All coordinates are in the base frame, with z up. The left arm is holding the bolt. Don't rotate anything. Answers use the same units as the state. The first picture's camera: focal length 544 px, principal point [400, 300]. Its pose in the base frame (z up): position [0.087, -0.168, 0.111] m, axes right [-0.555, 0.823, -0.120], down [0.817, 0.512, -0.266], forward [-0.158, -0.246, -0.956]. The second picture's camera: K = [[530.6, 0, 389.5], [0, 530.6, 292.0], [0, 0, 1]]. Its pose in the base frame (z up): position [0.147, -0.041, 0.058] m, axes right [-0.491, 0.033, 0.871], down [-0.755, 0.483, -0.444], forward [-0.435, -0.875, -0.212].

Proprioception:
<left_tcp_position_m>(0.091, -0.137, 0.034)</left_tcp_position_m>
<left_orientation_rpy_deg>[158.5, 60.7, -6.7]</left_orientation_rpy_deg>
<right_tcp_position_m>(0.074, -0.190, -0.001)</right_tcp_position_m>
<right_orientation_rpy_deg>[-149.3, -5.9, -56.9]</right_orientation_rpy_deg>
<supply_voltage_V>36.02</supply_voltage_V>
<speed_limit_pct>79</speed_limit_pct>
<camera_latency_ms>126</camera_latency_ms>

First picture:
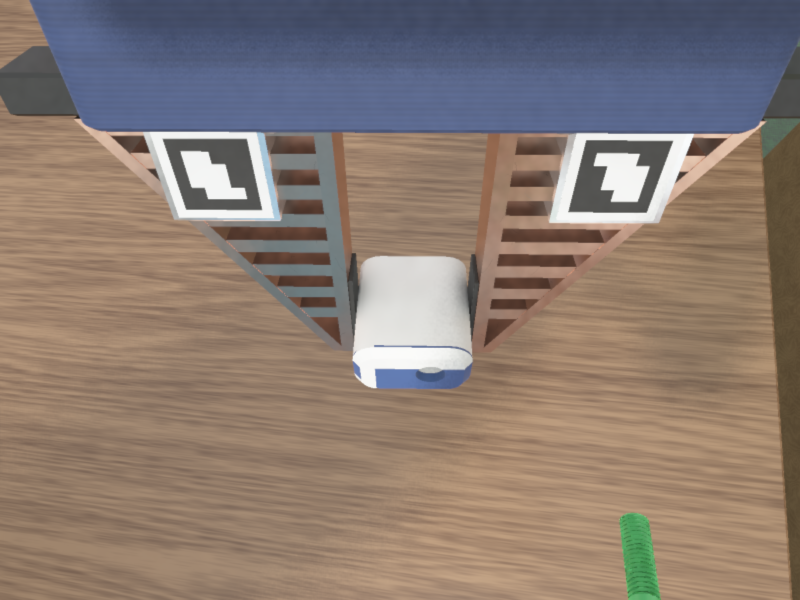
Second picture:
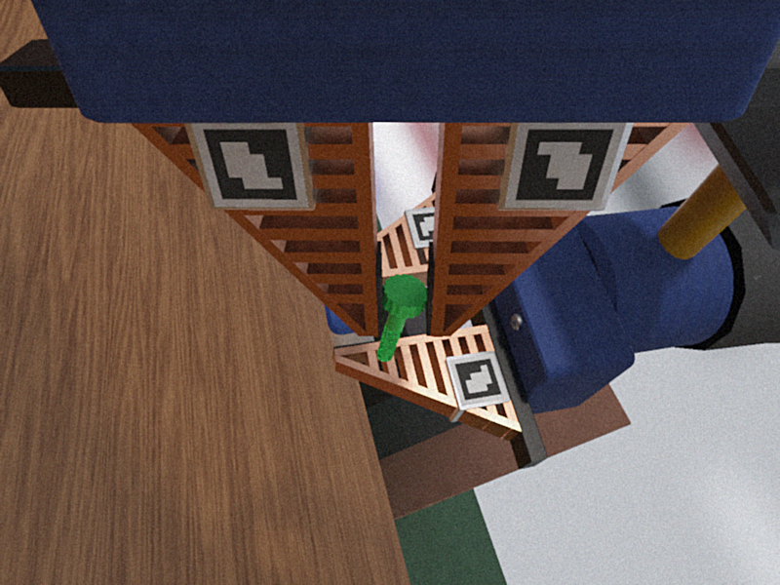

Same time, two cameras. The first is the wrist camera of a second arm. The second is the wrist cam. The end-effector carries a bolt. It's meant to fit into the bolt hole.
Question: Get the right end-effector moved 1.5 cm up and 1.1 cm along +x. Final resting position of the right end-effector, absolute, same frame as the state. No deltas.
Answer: (0.085, -0.190, 0.014)
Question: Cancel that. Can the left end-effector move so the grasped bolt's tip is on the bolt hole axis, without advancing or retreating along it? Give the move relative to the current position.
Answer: (0.018, -0.023, -0.003)
